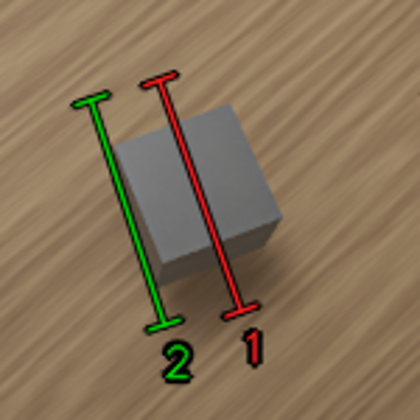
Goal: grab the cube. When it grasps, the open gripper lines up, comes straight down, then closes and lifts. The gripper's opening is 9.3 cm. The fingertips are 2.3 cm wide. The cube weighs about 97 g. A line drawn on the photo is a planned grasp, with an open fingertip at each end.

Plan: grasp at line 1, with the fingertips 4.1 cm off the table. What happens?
It's held firmly, and lifts cleanly.
